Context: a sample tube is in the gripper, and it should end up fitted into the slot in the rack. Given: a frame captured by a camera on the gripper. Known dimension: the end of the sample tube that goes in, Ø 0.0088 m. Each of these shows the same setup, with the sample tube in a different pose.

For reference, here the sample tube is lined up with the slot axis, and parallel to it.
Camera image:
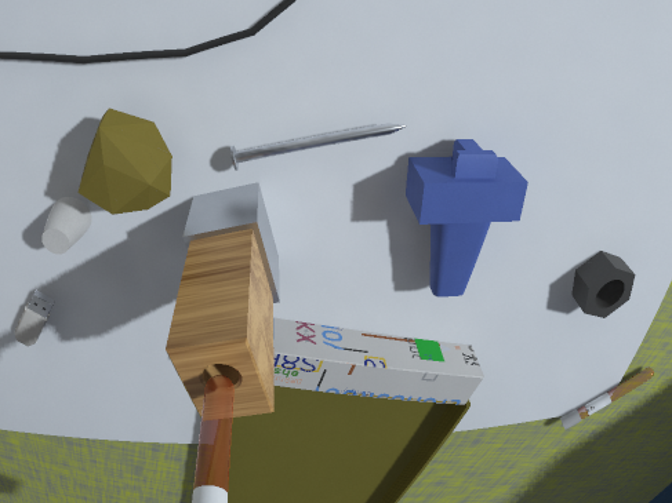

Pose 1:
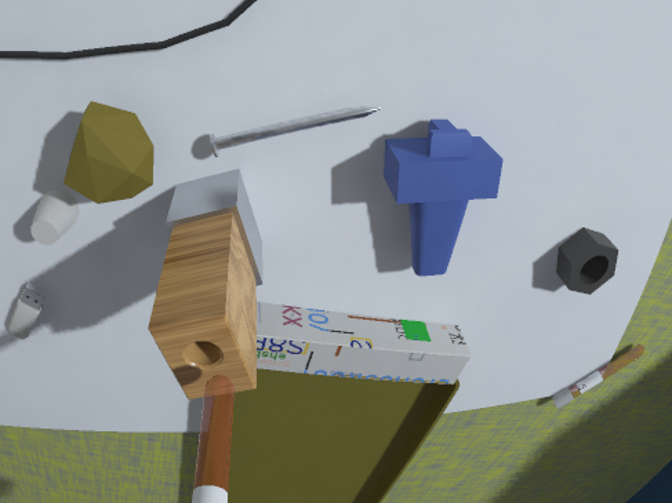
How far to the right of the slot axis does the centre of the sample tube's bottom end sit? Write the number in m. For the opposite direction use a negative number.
+0.006

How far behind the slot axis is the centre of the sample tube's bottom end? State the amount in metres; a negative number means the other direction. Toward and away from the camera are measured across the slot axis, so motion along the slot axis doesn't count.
+0.001

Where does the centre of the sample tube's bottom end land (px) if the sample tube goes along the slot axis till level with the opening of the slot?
(221, 359)

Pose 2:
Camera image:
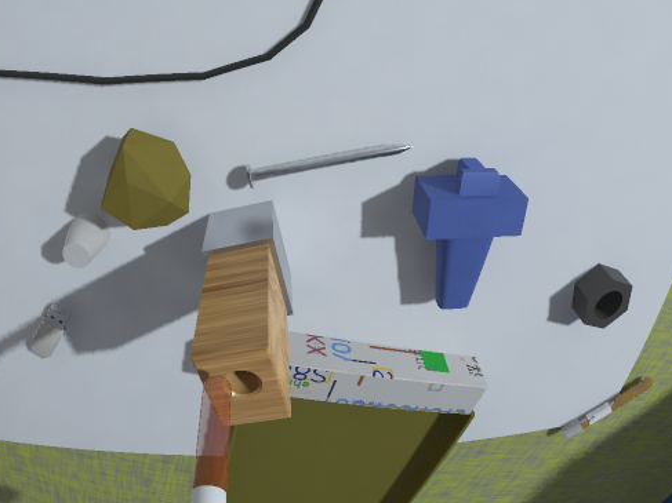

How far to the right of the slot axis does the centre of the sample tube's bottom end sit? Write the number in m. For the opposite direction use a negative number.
-0.008

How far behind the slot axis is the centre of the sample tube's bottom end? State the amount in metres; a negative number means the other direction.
-0.007

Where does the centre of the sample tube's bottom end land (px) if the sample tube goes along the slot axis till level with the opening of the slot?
(219, 367)

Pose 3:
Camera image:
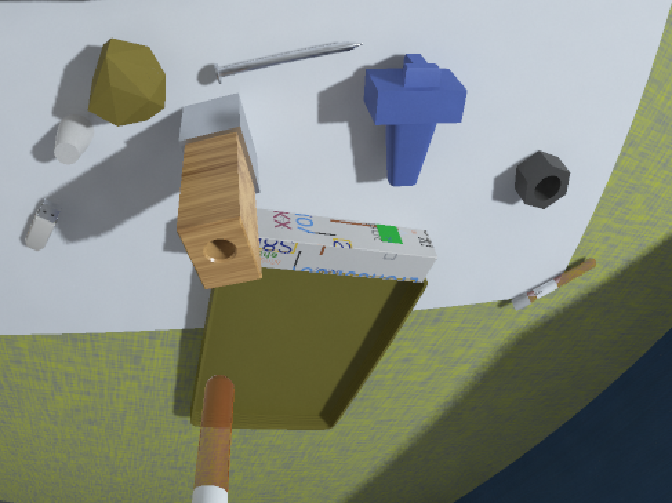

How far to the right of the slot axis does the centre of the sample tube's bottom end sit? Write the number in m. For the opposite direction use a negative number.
0.000

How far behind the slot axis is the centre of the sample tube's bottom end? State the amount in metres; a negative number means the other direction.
-0.004

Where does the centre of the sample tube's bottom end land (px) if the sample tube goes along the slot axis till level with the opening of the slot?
(219, 243)

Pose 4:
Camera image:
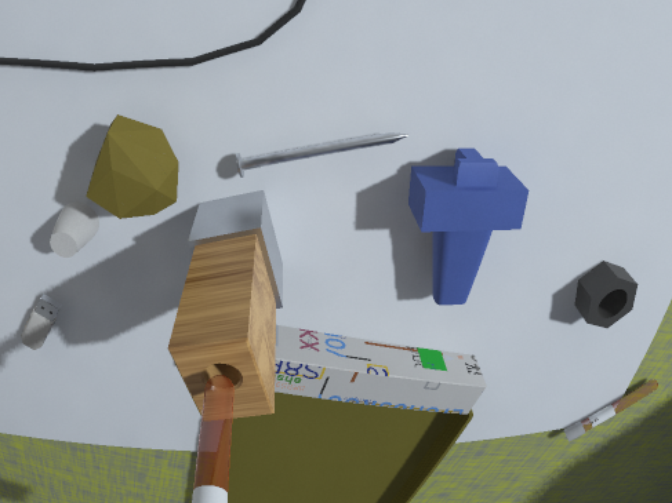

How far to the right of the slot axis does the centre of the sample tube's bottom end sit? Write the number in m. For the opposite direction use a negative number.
0.000

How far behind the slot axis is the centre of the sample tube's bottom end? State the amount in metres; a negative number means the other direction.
-0.002

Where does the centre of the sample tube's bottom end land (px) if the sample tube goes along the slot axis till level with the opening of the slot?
(221, 374)

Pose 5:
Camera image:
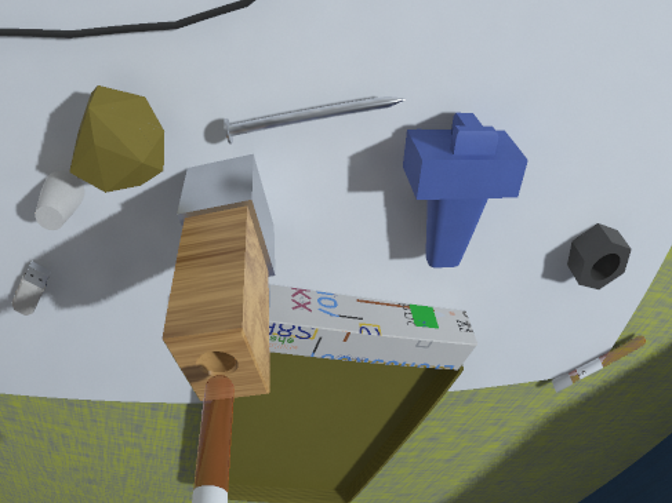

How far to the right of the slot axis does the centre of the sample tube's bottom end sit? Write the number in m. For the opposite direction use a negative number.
+0.001

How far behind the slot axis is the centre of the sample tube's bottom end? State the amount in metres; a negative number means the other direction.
+0.001

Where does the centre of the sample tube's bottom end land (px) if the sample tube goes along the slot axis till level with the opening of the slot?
(221, 365)
